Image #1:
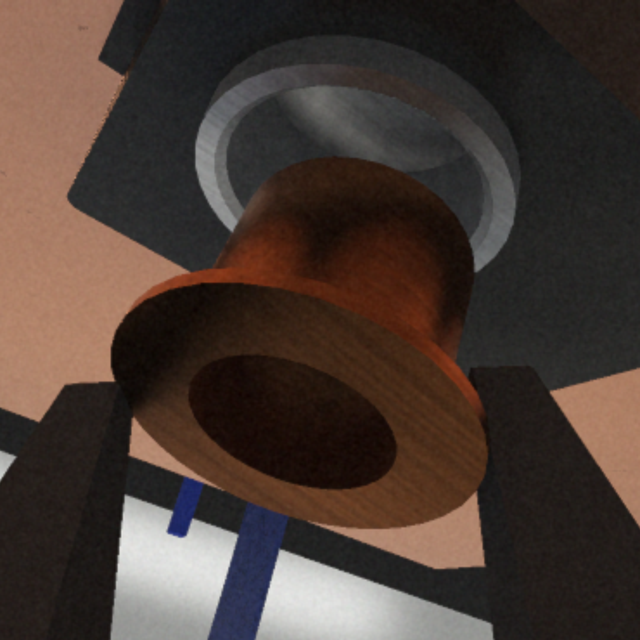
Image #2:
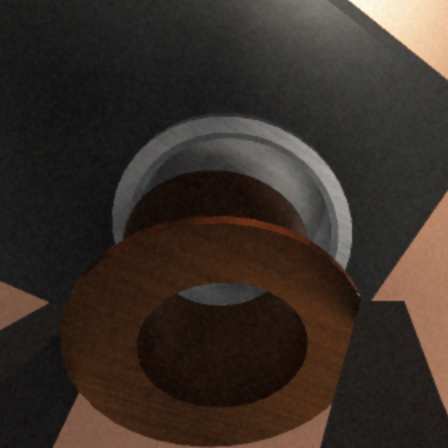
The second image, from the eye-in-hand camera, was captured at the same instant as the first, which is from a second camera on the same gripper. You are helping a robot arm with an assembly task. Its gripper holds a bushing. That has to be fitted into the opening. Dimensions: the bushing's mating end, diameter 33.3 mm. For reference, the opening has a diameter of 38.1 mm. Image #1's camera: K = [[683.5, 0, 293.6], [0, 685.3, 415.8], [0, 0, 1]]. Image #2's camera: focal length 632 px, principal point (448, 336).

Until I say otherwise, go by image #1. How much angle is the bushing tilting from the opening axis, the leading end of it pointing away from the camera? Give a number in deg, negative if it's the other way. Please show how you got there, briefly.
If it were straight, the bushing would be seen about 56° from end-on
It's seen about 44° from end-on
Its back end leans 56 - 44 = 12° closer to the camera, so its leading end points farther from the camera
Answer: 12

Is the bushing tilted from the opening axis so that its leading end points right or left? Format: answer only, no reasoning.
Right

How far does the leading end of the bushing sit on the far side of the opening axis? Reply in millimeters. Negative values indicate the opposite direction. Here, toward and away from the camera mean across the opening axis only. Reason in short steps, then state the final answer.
Image #1: leading end at (353, 263), opening at (348, 202)
Image #2: leading end at (220, 251), opening at (238, 235)
Let g be the gap along the axis, d the offset away from image #1's camera, and s the offset to the right in image #1
s ≈ 3.0 mm
In image #1 it looks 7.6 mm out along the axis: 0.78 g + 0.63 d - 0.01 s = 7.6
In image #2 it looks 3.5 mm out along the axis: 0.31 g - 0.95 d + 0.04 s = 3.5
Solving: g = 10.0 mm, d = -0.3 mm
Answer: -0.3
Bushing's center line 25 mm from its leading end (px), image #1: (300, 401)
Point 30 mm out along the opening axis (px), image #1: (296, 384)
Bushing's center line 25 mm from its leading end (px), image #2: (225, 333)
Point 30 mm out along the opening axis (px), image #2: (234, 291)
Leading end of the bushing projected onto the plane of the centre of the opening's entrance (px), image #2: (223, 235)
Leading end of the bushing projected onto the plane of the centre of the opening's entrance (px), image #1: (369, 206)
